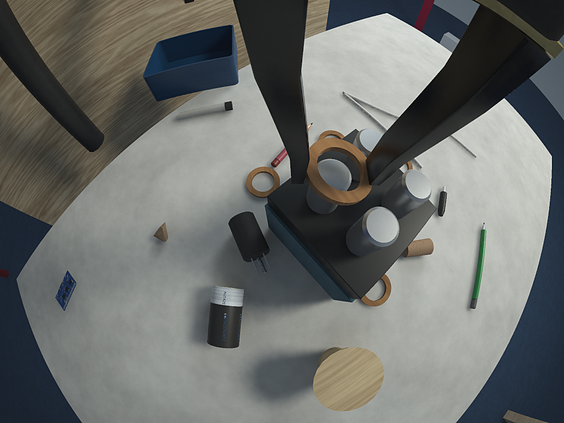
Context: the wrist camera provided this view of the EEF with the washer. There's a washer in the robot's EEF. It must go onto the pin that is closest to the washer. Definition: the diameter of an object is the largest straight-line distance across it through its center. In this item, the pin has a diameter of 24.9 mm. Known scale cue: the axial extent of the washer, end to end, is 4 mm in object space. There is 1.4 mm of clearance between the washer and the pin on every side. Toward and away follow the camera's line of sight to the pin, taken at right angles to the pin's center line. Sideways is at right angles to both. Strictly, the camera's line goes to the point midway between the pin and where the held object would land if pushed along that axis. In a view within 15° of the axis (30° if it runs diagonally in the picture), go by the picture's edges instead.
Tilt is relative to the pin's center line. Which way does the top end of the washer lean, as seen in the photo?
Right
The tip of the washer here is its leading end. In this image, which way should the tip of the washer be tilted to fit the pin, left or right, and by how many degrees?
Right, 8.8 degrees
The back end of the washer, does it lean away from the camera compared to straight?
Yes
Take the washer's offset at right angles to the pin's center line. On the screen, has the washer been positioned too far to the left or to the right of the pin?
It has been positioned too far to the right.
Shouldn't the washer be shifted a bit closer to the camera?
No
